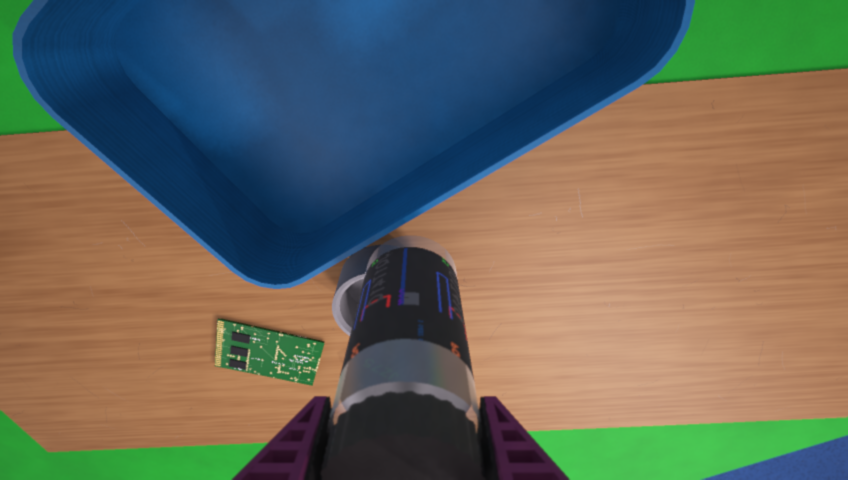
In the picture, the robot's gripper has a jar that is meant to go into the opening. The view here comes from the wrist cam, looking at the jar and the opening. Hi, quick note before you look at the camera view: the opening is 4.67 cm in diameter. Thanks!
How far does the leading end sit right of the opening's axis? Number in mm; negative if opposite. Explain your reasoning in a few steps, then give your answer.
Leading end at [411, 273], opening at [381, 311]
Gap along the axis ≈ 8.4 mm
Pushed straight in, it lands at [411, 263]
Its miss has a component of 26.0 px right
Scale that way ≈ 1.9 px/mm
Offset = 26.0 / 1.9 = 13.7 mm
Answer: 13.7

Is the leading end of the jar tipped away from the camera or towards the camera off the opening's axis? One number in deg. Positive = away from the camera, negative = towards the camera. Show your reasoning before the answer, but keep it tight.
If it were straight, the jar would be seen about 38° from end-on
It's seen about 31° from end-on
Its back end leans 38 - 31 = 7° towards the camera, so its leading end points away from the camera
Answer: 7

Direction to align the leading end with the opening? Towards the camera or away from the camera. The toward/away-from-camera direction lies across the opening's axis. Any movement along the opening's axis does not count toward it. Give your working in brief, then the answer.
Leading end at [411, 273], opening at [381, 311]
Gap along the axis ≈ 8.4 mm
Pushed straight in, it lands at [411, 263]
Its miss has a component of 50.4 px towards the camera
Scale that way ≈ 1.47 px/mm
Offset = 50.4 / 1.47 = 34.3 mm
Answer: away

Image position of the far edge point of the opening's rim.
[380, 341]

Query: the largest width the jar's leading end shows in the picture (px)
80

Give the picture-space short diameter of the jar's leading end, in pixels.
69

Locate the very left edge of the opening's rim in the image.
[339, 308]

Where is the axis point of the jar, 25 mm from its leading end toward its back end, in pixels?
[410, 304]

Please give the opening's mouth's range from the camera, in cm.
21.5 cm

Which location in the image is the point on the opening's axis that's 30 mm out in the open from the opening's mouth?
[376, 354]

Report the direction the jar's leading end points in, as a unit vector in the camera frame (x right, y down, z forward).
[0.00, -0.45, 0.89]
